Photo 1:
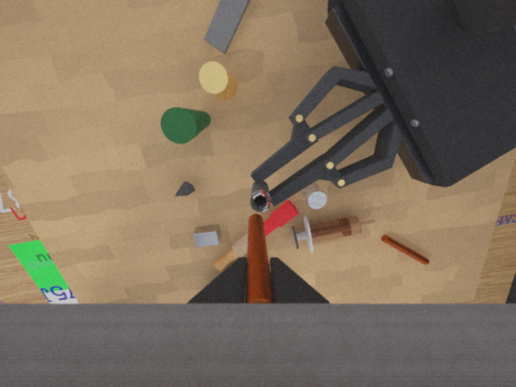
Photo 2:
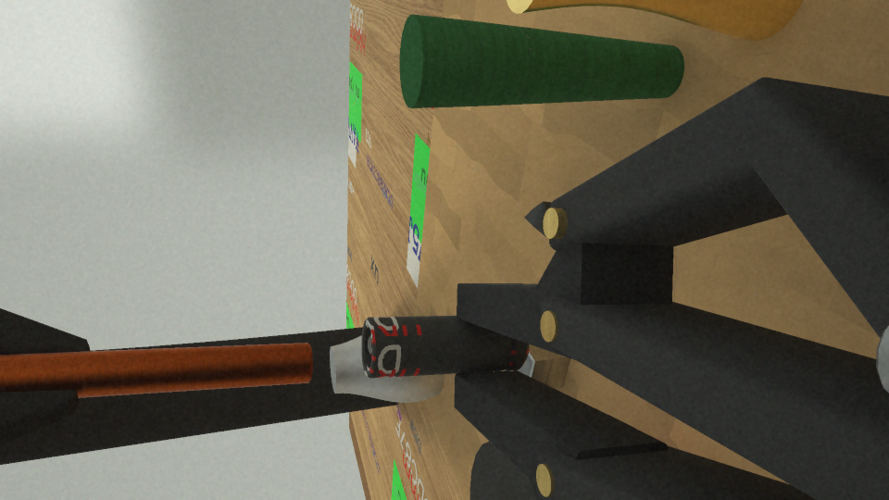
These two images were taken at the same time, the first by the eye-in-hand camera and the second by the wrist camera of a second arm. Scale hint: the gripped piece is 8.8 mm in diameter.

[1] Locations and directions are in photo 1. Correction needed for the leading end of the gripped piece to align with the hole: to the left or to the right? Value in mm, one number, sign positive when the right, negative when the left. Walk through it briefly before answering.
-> Tip at (255, 220), hole at (260, 202)
Gap along the axis ≈ 11.4 mm
Pushed straight in, it lands at (255, 213)
Its miss has a component of 4.5 px to the left
Scale that way ≈ 1.56 px/mm
Offset = 4.5 / 1.56 = 2.9 mm
Final answer: 2.9

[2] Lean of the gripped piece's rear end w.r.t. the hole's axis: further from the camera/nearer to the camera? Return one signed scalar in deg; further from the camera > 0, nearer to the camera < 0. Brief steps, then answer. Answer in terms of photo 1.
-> If it were straight, the gripped piece would be seen about 24° from end-on
It's seen about 22° from end-on
Its rear end leans 24 - 22 = 2° nearer to the camera, so its tip points further from the camera
Final answer: -2

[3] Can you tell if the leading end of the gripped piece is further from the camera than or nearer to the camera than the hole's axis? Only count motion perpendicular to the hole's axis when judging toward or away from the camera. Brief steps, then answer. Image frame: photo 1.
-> Photo 1: tip at (255, 220), hole at (260, 202)
Photo 2: tip at (310, 362), hole at (367, 347)
Let g be the gap along the axis, d the offset away from photo 1's camera, and s the offset to the right in photo 1
s ≈ -2.9 mm
In photo 1 it looks 10.5 mm out along the axis: 0.32 g + 0.95 d + 0.03 s = 10.5
In photo 2 it looks 12.7 mm out along the axis: 0.98 g + 0.15 d - 0.14 s = 12.7
Solving: g = 11.4 mm, d = 7.3 mm
Final answer: Further

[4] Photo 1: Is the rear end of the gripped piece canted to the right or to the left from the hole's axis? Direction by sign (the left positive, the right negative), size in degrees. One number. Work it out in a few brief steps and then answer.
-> Tip at (255, 220)
50 mm back along its center line: (258, 270)
If it were straight, that would be at (254, 273)
The difference has a component of 4.0 px to the right
At about 2.64 px/mm, that's 4.0 / 2.64 = 1.5 mm
Its rear end leans asin(1.5 / 50) = 2° that way, so its tip points to the left
Final answer: -2

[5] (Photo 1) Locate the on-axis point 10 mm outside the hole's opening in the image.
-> (260, 208)

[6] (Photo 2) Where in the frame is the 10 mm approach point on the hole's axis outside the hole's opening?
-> (320, 349)

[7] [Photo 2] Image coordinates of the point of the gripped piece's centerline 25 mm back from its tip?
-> (187, 369)

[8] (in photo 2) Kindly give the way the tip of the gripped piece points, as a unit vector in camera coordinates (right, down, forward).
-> [0.93, 0.02, 0.37]

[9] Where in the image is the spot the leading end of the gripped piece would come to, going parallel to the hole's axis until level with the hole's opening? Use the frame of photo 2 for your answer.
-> (360, 360)
